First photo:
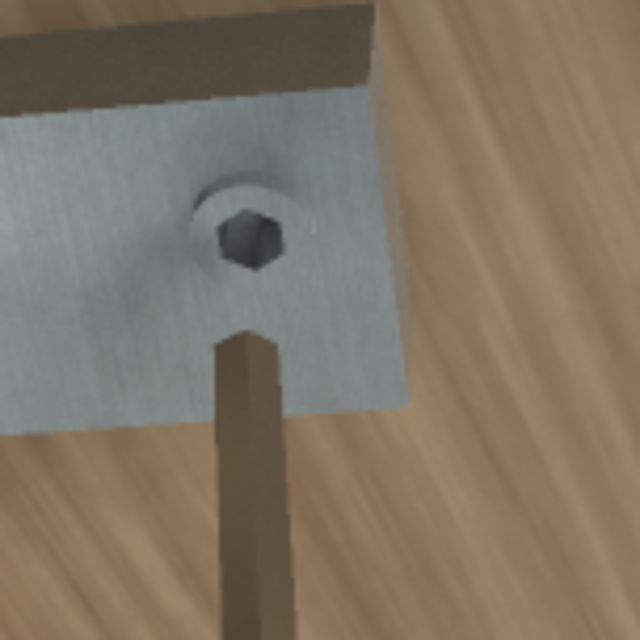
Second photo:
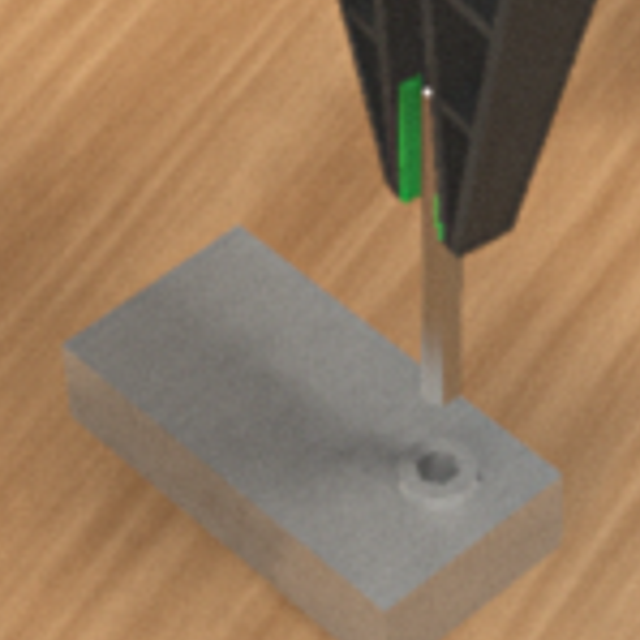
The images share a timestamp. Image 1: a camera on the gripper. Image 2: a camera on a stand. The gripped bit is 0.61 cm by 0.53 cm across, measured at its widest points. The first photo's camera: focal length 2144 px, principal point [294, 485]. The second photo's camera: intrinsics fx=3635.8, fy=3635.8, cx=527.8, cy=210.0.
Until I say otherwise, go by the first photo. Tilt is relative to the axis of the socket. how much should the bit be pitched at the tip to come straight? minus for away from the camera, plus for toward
-3°

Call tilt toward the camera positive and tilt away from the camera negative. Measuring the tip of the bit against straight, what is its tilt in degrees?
+3°

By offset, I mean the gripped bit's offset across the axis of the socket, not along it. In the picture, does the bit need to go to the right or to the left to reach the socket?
It needs to go to the left.

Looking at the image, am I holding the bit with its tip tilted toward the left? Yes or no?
Yes
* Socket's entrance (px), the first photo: [250, 240]
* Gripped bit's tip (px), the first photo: [245, 355]
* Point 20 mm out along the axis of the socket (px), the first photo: [230, 369]
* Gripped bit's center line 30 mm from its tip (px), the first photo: [257, 613]
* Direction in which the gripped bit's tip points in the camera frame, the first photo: [-0.05, -0.67, 0.74]
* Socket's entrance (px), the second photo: [437, 467]
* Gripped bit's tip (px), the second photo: [440, 389]
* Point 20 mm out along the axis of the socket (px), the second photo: [435, 374]
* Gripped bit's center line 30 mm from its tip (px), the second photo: [441, 262]
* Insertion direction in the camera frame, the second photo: [-0.01, 0.69, 0.72]
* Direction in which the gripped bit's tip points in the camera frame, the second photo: [-0.03, 0.59, 0.80]
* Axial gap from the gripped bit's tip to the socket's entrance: 18 mm
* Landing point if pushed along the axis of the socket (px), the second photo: [441, 472]
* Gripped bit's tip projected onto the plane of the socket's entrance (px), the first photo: [262, 241]
